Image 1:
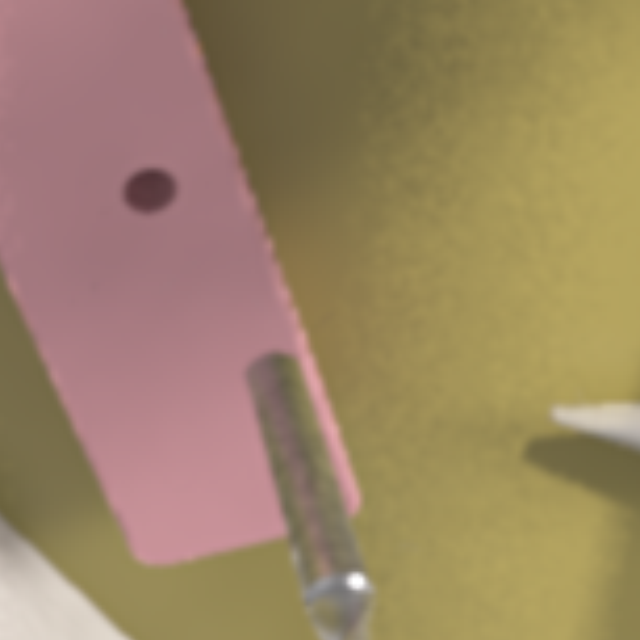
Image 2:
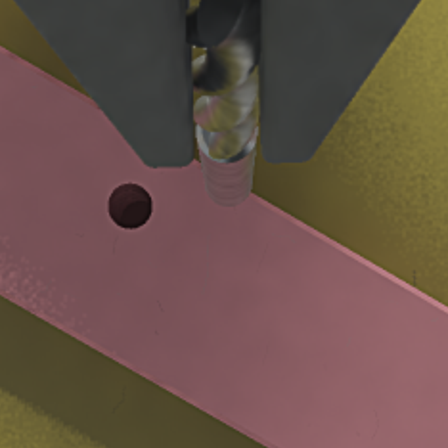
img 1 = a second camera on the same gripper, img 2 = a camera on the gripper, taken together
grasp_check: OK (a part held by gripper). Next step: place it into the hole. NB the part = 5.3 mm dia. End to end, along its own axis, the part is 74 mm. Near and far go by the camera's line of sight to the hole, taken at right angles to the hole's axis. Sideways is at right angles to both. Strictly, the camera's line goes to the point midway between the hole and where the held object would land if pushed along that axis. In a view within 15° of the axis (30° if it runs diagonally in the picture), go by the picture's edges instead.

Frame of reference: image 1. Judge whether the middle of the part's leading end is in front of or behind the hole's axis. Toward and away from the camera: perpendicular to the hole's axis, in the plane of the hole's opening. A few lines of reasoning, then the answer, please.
Leading end at (272, 370), hole at (150, 191)
Gap along the axis ≈ 22.5 mm
Pushed straight in, it lands at (238, 252)
Its miss has a component of 80.7 px away from the viewer
Scale that way ≈ 7.61 px/mm
Offset = 80.7 / 7.61 = 10.6 mm
Answer: Behind
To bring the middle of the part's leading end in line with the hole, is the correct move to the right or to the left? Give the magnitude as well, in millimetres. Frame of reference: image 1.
7.2 mm left
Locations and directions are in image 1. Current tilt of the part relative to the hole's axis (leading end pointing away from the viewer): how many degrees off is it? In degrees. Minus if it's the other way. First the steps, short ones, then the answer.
Leading end at (272, 370)
30 mm back along its center line: (332, 575)
If it were straight, that would be at (332, 575)
The difference has a component of 0.0 px away from the viewer
At about 8.53 px/mm, that's 0.0 / 8.53 = 0.0 mm
Its tail end leans asin(0.0 / 30) = 0° that way
Answer: 0
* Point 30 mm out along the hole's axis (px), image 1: (185, 347)
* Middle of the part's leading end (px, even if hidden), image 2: (228, 183)
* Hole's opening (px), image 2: (130, 206)
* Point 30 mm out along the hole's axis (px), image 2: (107, 172)
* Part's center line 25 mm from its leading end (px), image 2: (227, 146)
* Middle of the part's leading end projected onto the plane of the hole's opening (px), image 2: (229, 207)
